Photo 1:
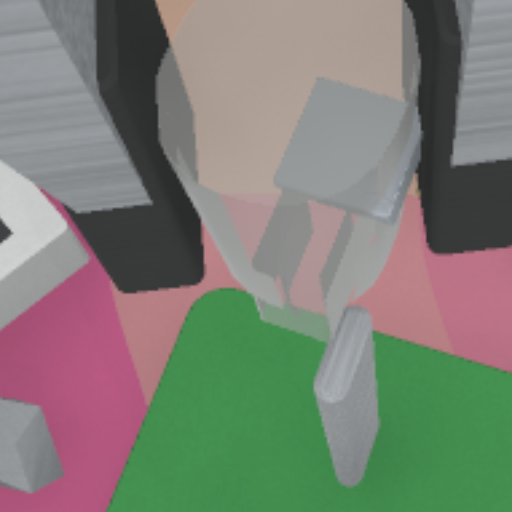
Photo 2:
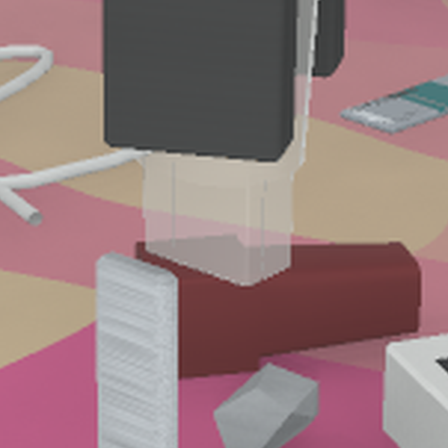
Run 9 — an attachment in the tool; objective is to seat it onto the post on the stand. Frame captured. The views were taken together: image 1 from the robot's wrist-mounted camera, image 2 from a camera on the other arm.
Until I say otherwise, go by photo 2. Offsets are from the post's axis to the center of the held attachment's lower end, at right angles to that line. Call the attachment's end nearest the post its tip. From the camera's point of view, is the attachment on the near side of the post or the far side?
The near side.

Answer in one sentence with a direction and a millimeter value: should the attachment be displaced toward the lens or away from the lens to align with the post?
It should be displaced 1.2 mm away from the lens.

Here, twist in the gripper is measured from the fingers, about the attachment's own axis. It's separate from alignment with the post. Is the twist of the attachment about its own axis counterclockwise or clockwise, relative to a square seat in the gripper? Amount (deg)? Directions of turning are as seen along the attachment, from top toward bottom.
27 degrees clockwise

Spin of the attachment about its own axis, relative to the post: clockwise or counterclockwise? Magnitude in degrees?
2 degrees clockwise

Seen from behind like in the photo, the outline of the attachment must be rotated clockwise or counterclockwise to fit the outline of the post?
counterclockwise

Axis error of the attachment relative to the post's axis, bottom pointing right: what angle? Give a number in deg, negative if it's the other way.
0
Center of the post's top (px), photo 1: [342, 350]
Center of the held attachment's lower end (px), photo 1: [321, 268]
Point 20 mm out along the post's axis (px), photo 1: [333, 290]
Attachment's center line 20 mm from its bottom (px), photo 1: [308, 196]
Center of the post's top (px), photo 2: [136, 264]
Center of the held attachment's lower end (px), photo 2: [217, 259]
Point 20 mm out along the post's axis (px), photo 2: [136, 115]
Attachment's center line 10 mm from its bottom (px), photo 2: [218, 185]
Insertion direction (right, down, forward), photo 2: [-0.01, 0.91, 0.42]
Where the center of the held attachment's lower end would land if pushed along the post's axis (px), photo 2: [216, 268]
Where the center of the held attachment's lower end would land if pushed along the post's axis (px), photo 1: [321, 272]
